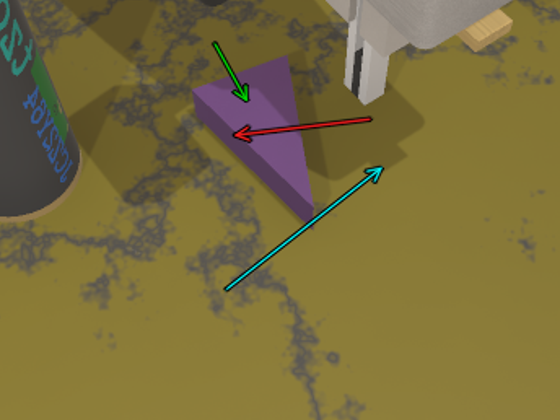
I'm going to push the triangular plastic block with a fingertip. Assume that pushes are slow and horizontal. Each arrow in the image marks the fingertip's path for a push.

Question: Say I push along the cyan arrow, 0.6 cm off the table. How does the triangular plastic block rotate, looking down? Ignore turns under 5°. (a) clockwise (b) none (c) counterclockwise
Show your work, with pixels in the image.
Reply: The push goes from [226, 289] to [380, 168].
In the image, it goes mostly right.
The center of mass is at [263, 127]. Projected to the push's height, it's at [263, 132].
The push's line passes below the center of mass.
Pushing right, below the center of mass, turns it counterclockwise.
Answer: c
